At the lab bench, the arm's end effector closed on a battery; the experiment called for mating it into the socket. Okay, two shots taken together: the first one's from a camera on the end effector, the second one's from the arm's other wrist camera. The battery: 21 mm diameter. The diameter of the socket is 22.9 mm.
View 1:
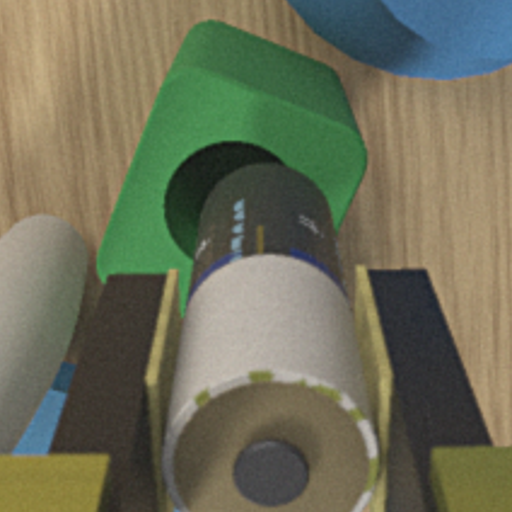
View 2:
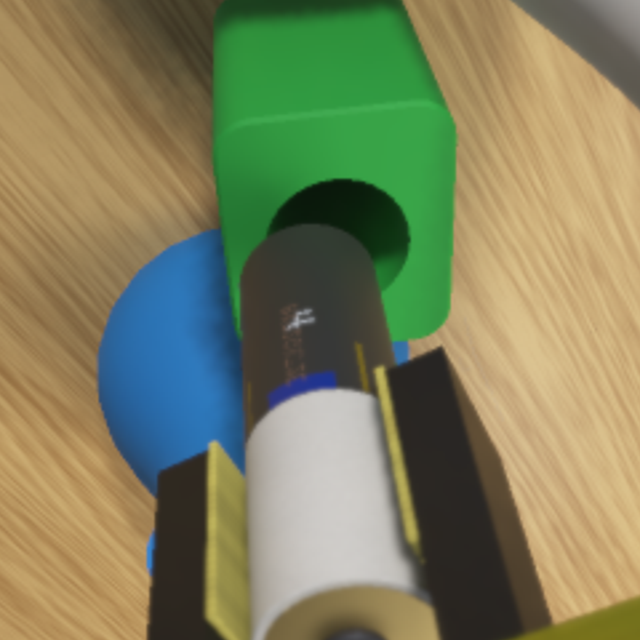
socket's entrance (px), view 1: (232, 208)
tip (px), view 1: (266, 226)
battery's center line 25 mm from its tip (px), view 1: (267, 288)
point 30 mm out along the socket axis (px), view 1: (227, 276)
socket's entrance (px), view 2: (337, 246)
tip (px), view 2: (307, 285)
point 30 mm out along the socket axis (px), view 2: (357, 357)
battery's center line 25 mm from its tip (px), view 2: (320, 383)
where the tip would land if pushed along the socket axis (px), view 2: (304, 259)
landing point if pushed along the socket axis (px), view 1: (266, 211)
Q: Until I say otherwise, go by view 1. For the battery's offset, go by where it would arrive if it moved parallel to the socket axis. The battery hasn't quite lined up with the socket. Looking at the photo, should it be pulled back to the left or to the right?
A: It should be pulled back to the left.
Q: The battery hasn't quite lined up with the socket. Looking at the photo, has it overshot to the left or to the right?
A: It has overshot to the right.
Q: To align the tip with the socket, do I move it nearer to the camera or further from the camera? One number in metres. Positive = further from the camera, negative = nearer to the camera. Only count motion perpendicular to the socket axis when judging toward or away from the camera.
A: 0.000
